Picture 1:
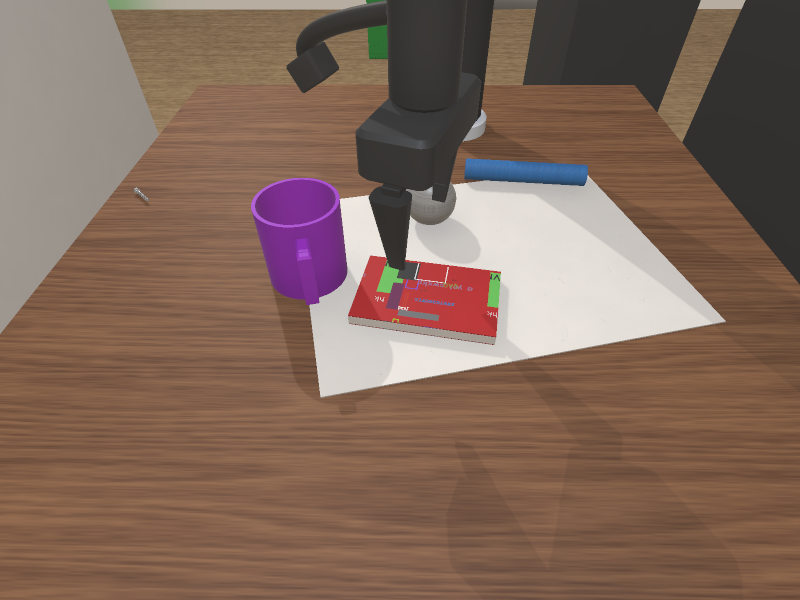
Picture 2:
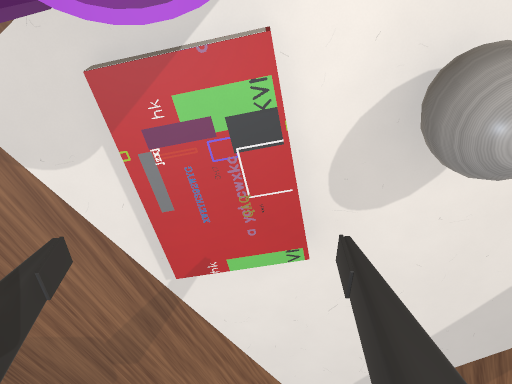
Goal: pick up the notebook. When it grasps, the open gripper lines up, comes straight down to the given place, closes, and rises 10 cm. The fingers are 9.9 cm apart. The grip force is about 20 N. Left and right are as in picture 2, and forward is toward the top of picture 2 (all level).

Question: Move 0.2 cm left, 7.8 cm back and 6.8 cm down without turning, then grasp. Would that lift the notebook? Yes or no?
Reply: No

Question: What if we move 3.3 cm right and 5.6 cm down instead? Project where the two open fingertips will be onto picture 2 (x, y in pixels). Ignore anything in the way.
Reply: [182, 173] and [382, 172]

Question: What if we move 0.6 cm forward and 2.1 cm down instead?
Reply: [86, 203] and [329, 201]

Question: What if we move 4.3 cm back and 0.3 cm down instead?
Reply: [98, 317] and [324, 316]

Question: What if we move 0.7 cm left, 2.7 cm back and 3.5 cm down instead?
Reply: [100, 243] and [304, 242]

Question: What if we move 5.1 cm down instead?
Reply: [113, 178] and [318, 177]

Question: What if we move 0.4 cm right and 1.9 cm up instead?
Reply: [56, 288] and [360, 286]

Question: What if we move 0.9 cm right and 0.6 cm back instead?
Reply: [97, 261] and [359, 259]
